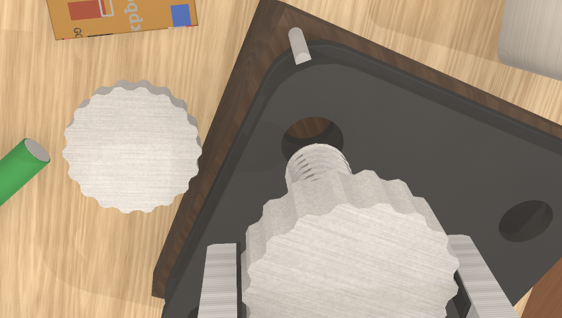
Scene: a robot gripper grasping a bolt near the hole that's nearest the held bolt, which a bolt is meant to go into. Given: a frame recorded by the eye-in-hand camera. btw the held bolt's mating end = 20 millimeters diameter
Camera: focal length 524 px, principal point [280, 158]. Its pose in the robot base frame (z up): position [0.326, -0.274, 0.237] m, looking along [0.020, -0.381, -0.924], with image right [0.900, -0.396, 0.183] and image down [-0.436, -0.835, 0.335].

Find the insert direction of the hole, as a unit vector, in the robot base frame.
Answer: [0.18, 0.17, -0.97]
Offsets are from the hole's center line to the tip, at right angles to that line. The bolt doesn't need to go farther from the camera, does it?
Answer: No, it doesn't.
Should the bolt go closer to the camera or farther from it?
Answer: Closer
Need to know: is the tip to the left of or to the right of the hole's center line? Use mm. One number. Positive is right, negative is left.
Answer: -0.7
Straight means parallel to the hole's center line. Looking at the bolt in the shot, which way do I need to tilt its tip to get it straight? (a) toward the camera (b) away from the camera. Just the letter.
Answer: a
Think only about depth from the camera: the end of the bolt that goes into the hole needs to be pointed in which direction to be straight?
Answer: Toward the camera
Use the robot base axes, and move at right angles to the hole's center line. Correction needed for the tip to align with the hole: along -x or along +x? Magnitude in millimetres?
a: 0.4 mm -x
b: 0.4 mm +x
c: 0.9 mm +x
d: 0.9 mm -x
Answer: c
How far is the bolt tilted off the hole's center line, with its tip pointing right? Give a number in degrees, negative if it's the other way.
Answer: -1
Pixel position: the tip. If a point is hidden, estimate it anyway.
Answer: [316, 170]
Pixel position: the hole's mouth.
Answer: [312, 144]
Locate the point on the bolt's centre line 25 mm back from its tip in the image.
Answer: [329, 217]
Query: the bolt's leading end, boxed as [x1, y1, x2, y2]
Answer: [287, 144, 345, 195]
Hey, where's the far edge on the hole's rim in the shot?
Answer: [318, 169]
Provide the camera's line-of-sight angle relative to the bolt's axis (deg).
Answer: 31
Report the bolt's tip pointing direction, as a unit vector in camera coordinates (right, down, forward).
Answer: [-0.08, -0.48, 0.87]
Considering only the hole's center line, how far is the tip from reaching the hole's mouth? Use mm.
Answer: 13.1 mm
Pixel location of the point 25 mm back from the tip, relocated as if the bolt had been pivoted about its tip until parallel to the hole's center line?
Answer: [329, 222]
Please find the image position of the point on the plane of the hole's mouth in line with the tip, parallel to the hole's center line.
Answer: [311, 148]
